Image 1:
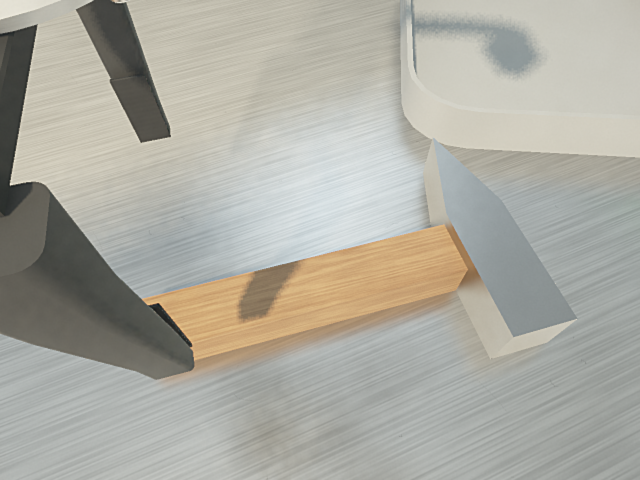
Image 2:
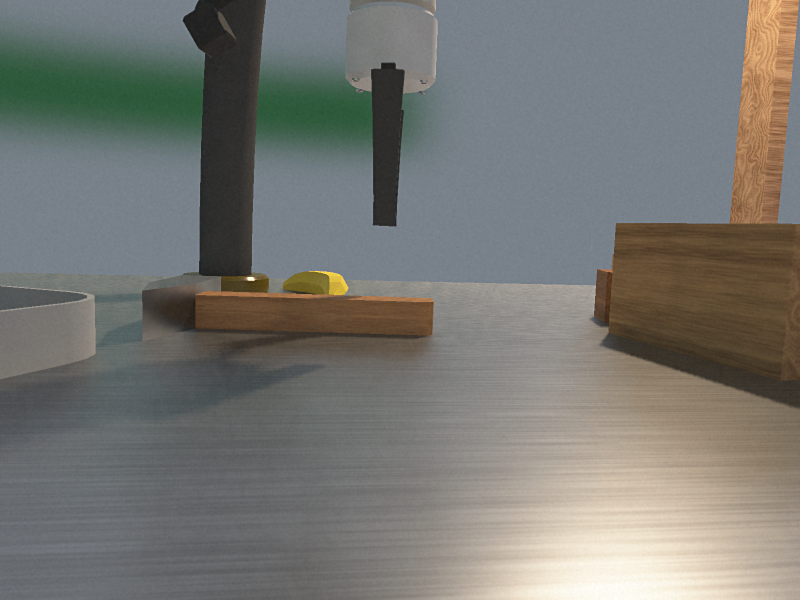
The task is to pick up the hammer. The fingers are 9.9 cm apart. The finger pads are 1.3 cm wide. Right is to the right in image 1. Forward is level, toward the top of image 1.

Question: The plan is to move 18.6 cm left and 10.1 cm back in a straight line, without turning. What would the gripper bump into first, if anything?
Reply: The block
